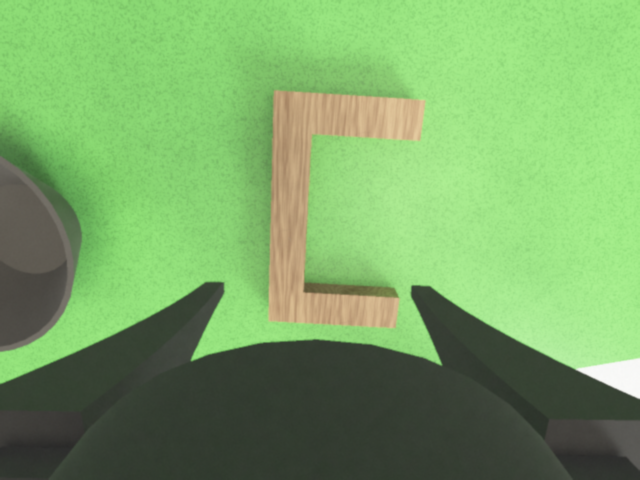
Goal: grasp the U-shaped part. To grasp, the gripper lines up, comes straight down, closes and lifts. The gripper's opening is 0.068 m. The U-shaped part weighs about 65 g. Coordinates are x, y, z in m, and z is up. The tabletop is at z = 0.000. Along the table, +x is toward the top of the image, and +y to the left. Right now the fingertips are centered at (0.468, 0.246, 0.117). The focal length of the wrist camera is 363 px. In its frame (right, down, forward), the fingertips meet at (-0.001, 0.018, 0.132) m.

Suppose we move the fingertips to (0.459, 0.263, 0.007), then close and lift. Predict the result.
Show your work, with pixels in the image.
Open fingertips: (240, 232) and (343, 234)
Their height above the table: 0.007 m
Way in: clear.
The fingers overlap it by 0.011 m from their tips.
Width at the pads: 0.022 m
Once gripped, the pads press on it head-on.
Weight: about 65 g
Center of mass: (321, 216), 0.024 m horizontally from the middle of where it's gripped
The pads can hold that.
Answer: It's held firmly, and lifts cleanly.
